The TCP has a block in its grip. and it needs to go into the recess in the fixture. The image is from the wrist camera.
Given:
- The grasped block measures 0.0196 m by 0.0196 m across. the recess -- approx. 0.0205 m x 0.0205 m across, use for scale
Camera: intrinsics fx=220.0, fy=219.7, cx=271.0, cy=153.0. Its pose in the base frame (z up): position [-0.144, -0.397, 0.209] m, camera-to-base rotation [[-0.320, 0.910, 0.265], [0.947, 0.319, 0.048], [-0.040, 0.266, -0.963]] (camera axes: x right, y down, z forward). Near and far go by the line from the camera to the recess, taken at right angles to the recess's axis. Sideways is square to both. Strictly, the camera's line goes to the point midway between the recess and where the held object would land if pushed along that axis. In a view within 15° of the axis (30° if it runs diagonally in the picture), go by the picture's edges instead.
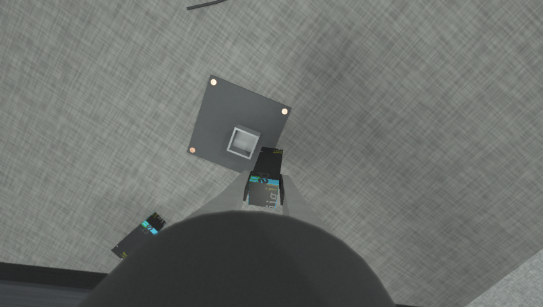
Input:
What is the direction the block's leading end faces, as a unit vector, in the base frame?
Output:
[-0.15, 0.01, -0.99]
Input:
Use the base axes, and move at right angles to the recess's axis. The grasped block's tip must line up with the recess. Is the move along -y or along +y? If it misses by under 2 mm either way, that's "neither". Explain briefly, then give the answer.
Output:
Move right ≈ -29.9 mm, along [0.07, 1.00, 0.00]
Move to the far side ≈ -0.7 mm, along [1.00, -0.07, 0.00]
y: -29.9 × 1.0 + -0.7 × -0.07 = -29.9 mm
So: -y
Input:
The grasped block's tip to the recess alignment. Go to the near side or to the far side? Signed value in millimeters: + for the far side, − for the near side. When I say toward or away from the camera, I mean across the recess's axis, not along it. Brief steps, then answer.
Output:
Leading end at (271, 157), recess at (242, 143)
Gap along the axis ≈ 4.1 mm
Pushed straight in, it lands at (271, 156)
Its miss has a component of 0.7 px to the far side
Scale that way ≈ 1.02 px/mm
Offset = 0.7 / 1.02 = 0.7 mm
So: -0.7
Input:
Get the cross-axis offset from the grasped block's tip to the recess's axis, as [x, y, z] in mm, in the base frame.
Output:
[-2.6, -29.8, 0.0]
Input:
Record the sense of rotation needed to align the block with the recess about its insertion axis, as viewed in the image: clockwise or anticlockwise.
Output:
clockwise
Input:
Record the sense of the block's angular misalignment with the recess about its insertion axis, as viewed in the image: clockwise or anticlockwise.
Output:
anticlockwise
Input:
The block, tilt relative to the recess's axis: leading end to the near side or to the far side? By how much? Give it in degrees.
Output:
near side, 8 degrees
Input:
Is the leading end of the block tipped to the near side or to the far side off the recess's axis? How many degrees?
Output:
near side, 8 degrees
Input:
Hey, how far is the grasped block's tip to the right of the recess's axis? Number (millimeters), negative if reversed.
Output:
29.9
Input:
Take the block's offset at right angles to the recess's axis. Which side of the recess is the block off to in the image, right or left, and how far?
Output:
Right, 29.9 mm
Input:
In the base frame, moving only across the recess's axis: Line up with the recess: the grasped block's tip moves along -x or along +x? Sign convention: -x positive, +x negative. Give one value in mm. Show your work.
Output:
Move right ≈ -29.9 mm, along [0.07, 1.00, 0.00]
Move to the far side ≈ -0.7 mm, along [1.00, -0.07, 0.00]
x: -29.9 × 0.07 + -0.7 × 1.0 = -2.8 mm
So: 2.8
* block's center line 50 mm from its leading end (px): (264, 185)
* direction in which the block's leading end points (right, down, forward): [0.10, -0.39, 0.91]
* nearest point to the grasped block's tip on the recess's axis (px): (241, 144)
